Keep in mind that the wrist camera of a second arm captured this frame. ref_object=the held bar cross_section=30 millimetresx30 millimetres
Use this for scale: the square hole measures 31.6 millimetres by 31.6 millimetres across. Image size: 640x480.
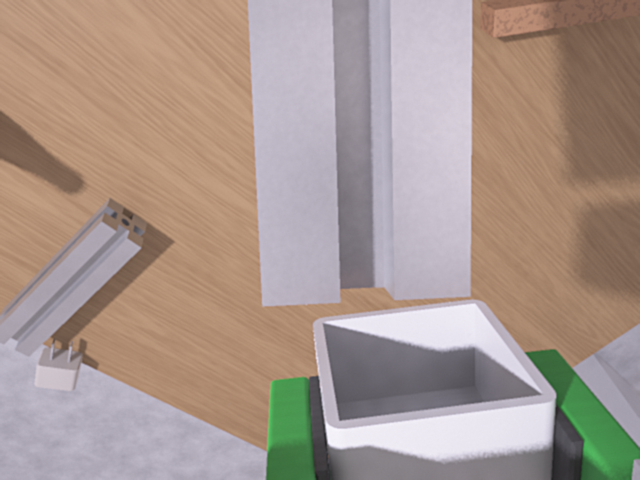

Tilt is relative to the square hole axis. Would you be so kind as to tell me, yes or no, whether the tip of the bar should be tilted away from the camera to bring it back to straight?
Yes
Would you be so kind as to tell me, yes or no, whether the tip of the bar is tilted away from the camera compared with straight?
No
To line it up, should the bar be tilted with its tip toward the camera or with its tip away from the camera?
Tilt it 12.2° with its tip away from the camera.
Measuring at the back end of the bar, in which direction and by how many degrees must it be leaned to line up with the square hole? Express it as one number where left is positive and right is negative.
+2.5°
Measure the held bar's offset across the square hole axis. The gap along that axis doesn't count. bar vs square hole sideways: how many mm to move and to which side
10.1 mm, right
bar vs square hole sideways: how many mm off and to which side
10.1 mm, left
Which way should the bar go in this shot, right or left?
It should go right.
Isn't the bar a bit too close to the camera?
Yes
